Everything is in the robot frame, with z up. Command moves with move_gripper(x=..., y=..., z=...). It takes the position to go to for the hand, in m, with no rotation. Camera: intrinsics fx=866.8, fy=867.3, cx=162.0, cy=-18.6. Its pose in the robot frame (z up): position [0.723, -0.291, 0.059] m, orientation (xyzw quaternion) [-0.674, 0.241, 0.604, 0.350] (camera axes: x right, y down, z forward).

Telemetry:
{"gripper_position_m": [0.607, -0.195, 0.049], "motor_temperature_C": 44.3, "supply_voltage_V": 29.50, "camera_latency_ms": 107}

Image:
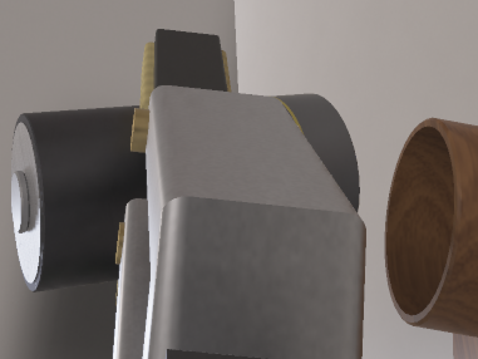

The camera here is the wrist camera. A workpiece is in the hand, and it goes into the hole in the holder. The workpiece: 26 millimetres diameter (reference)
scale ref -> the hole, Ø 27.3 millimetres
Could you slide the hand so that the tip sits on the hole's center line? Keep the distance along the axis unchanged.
move_gripper(x=0.618, y=-0.210, z=0.049)
